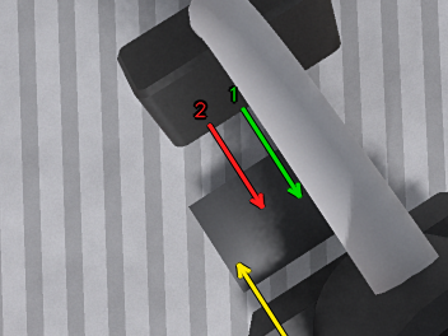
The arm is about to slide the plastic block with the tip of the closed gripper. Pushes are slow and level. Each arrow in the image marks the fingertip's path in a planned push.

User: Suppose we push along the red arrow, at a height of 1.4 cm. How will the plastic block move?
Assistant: It slides along with almost no turn.
